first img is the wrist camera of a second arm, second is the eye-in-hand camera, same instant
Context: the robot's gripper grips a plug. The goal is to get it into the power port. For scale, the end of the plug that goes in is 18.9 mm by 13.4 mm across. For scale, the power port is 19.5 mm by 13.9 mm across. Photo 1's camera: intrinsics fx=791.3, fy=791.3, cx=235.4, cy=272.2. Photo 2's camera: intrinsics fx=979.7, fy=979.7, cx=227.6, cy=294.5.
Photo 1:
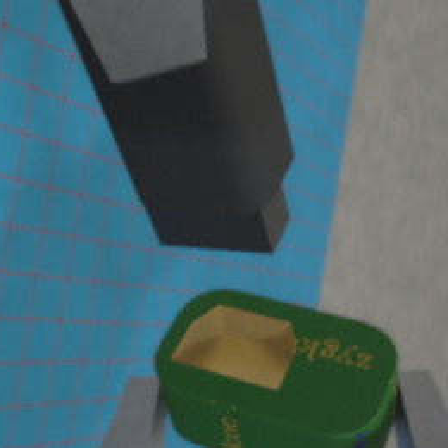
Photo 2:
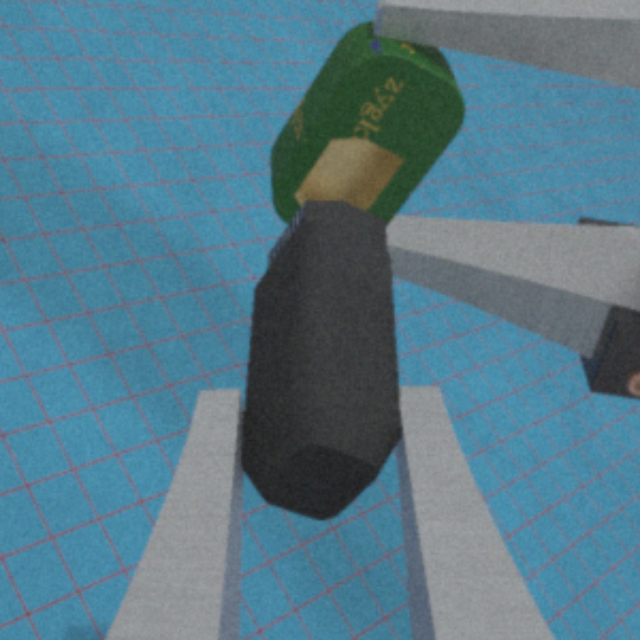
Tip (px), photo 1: (231, 221)
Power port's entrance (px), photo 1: (239, 343)
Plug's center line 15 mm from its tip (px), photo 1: (205, 142)
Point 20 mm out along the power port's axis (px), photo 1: (225, 260)
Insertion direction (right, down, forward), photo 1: [0.11, 0.69, 0.71]
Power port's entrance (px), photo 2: (344, 183)
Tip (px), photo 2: (321, 241)
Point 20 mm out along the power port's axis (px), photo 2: (354, 242)
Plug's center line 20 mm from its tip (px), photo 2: (320, 325)
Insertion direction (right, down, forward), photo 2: [0.01, -0.59, 0.81]
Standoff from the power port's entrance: 22.4 mm
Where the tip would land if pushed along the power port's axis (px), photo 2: (313, 176)
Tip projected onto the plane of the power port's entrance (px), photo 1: (245, 315)
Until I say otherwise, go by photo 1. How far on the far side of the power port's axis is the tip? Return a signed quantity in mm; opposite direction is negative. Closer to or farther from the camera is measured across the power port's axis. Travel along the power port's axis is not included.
5.9
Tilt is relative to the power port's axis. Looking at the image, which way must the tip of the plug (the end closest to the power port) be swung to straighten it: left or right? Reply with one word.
left
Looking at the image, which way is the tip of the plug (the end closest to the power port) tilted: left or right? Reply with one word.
right
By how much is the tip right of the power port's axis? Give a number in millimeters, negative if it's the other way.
1.8
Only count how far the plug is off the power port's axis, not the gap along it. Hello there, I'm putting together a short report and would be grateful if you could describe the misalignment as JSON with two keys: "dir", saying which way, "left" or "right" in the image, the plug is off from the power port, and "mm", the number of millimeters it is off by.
{"dir": "right", "mm": 1.8}
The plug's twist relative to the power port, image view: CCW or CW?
CCW
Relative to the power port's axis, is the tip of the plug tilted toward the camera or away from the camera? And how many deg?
4° toward
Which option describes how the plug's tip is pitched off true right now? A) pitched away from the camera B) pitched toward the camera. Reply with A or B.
B
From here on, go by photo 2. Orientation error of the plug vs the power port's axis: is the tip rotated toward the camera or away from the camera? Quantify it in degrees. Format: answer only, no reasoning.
6° toward
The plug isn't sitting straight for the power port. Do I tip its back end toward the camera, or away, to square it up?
Toward
